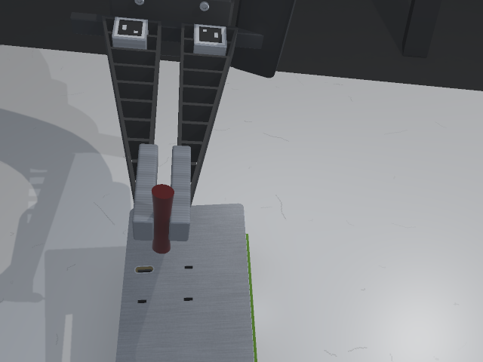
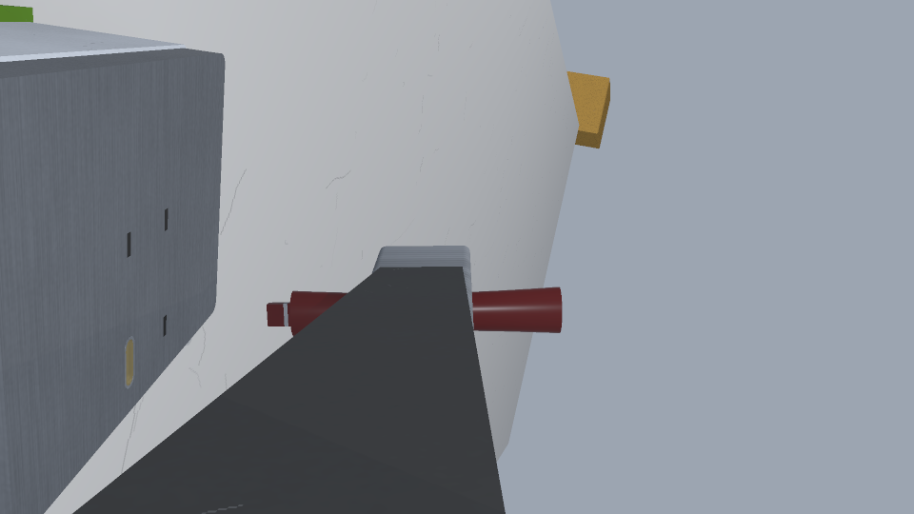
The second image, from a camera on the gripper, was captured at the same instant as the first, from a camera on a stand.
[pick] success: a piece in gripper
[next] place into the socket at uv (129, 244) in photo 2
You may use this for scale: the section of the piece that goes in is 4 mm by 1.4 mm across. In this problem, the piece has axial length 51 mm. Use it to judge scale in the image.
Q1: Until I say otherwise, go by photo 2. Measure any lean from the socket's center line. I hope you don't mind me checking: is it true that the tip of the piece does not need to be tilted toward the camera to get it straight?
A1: No

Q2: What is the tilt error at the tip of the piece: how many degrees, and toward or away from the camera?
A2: 3° away from the camera

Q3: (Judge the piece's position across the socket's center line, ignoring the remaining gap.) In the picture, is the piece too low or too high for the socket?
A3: It's too low in the picture.

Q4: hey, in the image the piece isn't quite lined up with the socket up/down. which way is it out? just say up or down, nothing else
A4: down

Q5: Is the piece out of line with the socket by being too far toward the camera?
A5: No

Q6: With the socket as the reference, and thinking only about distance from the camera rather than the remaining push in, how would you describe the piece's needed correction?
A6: Closer to the camera

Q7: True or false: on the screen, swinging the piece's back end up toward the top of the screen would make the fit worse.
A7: True
